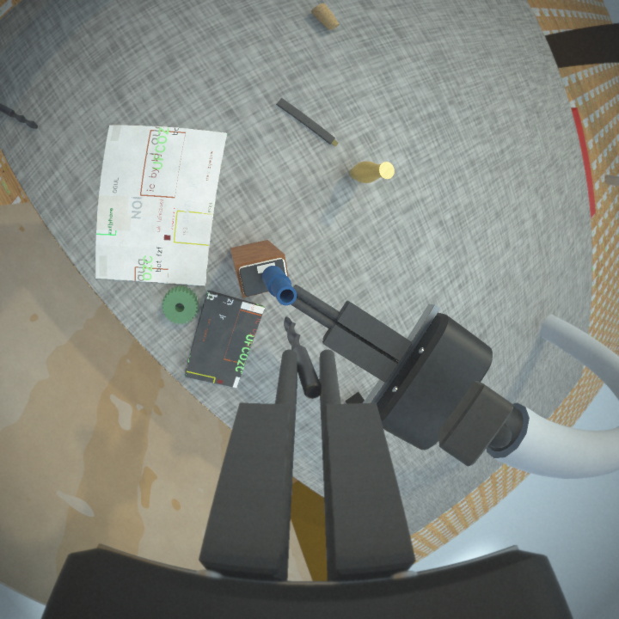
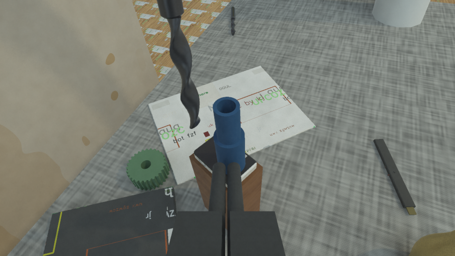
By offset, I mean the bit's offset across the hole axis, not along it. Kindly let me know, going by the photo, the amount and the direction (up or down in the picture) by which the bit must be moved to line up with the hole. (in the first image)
Up, 17.3 mm
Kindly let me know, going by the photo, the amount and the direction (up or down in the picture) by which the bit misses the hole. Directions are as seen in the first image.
Down, 17.3 mm
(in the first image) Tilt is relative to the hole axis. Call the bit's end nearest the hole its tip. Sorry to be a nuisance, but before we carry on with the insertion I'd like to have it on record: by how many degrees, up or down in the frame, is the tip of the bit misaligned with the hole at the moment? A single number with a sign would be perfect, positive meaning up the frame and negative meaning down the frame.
-4.1°
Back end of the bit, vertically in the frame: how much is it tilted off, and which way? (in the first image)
4.1°, up
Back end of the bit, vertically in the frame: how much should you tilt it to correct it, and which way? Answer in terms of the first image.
4.1°, down
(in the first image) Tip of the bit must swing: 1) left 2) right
1
